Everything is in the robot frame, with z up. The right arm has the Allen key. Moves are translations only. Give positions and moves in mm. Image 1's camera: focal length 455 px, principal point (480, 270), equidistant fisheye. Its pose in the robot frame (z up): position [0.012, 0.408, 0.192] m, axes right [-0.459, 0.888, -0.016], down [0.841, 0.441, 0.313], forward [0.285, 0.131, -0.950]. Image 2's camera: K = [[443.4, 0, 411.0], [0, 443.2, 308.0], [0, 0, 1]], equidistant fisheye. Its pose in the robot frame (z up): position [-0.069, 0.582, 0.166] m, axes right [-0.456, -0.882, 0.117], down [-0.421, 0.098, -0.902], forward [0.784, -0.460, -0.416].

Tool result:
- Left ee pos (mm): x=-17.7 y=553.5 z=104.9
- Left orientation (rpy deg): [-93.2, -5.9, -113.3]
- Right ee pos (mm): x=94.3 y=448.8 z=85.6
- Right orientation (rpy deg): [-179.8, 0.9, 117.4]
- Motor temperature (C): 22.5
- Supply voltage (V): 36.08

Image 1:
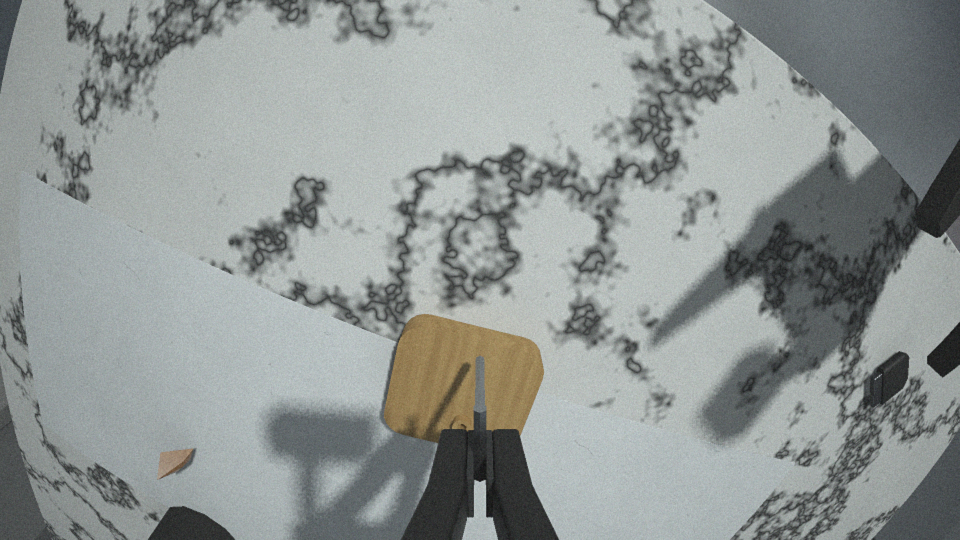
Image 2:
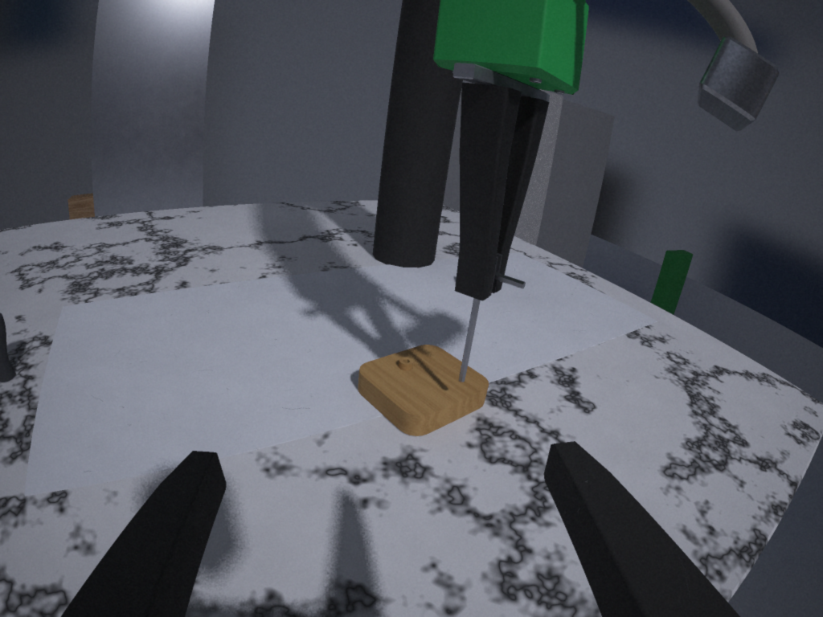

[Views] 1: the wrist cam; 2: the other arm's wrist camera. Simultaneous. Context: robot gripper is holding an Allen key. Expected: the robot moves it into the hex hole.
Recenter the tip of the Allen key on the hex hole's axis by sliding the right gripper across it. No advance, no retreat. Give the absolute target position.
x=137.0 y=461.0 z=85.6
